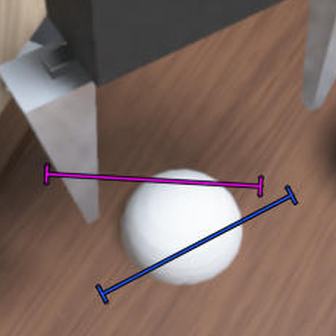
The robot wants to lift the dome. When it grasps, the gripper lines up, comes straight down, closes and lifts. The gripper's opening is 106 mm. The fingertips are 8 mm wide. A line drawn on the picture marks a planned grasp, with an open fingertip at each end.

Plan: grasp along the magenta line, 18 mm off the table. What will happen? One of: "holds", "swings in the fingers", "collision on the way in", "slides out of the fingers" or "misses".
slides out of the fingers
